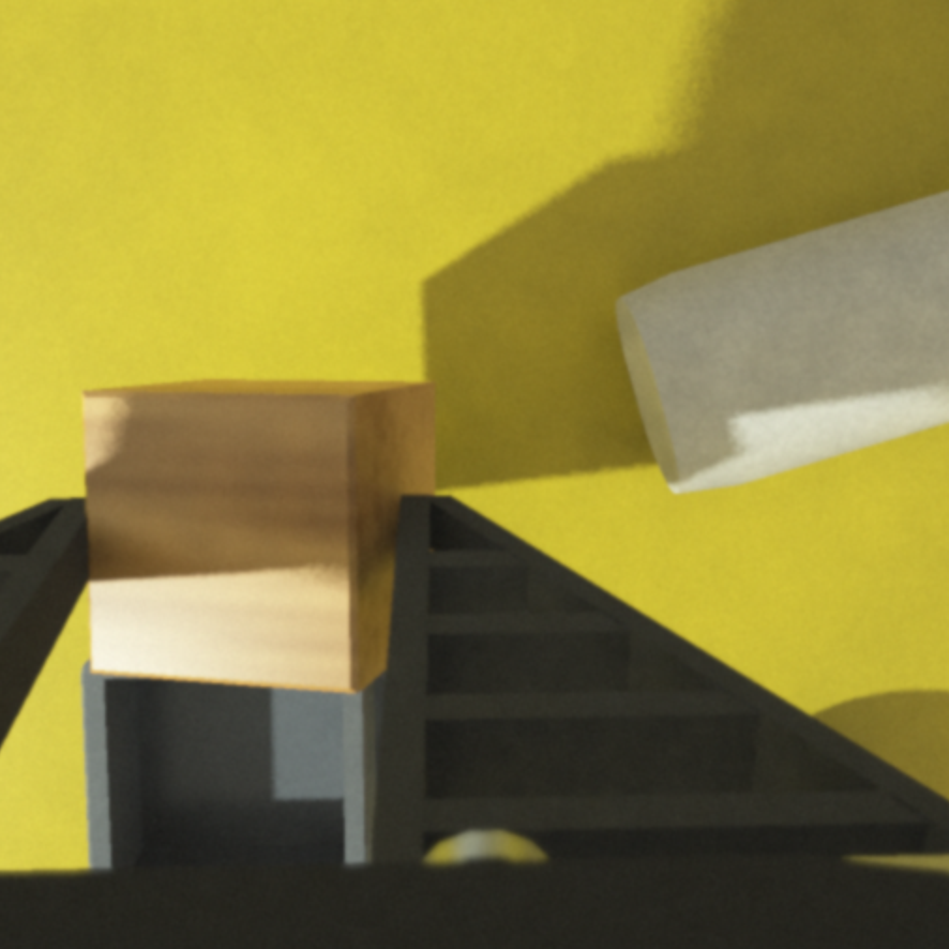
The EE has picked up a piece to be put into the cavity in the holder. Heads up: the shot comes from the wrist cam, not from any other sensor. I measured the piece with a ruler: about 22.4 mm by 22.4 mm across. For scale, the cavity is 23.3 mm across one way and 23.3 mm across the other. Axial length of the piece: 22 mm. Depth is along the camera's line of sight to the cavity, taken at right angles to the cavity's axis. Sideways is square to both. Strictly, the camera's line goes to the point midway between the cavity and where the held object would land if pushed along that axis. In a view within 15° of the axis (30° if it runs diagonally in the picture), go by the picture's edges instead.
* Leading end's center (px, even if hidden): (322, 499)
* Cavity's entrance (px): (226, 790)
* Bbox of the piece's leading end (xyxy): [214, 383, 432, 618]
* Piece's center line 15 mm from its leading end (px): (253, 525)
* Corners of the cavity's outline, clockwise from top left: (103, 678), (342, 675), (345, 899), (112, 904)
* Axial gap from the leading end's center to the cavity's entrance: 4 mm
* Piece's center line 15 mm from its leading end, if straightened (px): (303, 530)
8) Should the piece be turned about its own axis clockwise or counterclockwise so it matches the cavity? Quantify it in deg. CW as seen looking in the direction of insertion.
0.0 degrees
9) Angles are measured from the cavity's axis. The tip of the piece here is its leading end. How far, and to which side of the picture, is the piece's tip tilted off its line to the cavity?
14.6° to the right
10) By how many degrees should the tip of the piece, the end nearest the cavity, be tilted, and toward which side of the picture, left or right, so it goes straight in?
14.6° to the left
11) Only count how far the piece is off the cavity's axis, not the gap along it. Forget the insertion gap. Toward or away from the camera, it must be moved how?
Away from the camera
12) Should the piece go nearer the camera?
No
